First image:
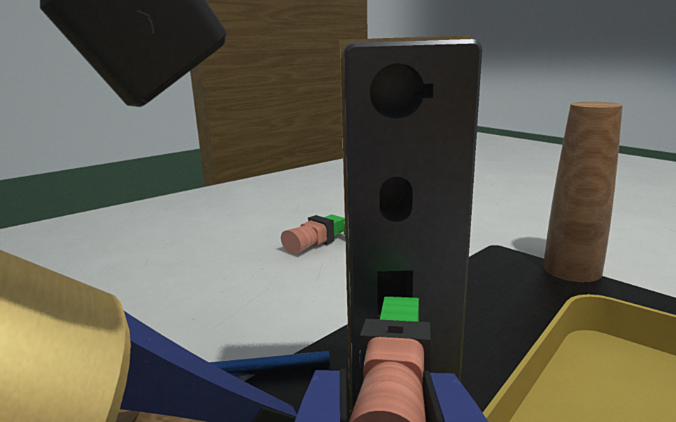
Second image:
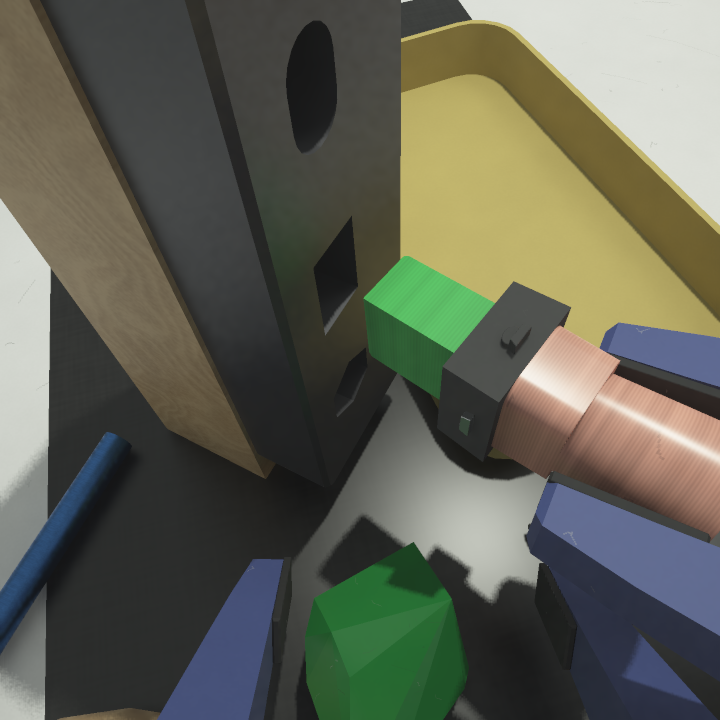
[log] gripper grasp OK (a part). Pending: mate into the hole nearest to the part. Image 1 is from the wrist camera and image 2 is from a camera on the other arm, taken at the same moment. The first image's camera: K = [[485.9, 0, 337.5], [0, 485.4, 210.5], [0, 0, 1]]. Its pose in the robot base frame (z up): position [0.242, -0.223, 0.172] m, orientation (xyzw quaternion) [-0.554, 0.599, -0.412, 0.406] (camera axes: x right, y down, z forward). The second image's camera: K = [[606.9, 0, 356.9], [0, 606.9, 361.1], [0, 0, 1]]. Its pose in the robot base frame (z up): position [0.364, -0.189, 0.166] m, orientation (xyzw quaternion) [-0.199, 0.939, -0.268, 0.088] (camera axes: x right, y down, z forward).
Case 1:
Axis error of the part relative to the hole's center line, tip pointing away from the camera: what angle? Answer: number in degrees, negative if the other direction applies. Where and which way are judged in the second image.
6.2
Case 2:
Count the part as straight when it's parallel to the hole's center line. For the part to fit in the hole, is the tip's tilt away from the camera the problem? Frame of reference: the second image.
Yes
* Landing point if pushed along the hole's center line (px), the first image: (399, 305)
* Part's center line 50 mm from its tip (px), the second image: (642, 459)
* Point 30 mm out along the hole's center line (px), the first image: (405, 340)
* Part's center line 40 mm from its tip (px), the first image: (392, 393)
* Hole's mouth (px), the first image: (395, 293)
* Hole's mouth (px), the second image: (337, 278)
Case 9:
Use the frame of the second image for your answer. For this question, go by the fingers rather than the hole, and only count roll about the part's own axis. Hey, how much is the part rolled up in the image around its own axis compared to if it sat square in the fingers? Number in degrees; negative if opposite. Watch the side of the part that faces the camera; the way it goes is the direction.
-4.7
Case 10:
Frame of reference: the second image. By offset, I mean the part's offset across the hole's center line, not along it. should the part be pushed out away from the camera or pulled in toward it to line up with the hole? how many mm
pulled in toward the camera, 5.1 mm
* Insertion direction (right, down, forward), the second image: [-0.88, -0.37, 0.30]
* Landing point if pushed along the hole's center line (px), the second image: (344, 290)
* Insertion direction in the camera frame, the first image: [0.00, -0.33, 0.94]
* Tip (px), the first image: (401, 318)
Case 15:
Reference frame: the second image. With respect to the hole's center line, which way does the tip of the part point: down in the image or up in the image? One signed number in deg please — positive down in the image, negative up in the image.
-9.0
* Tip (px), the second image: (385, 306)
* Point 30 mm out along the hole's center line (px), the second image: (494, 337)
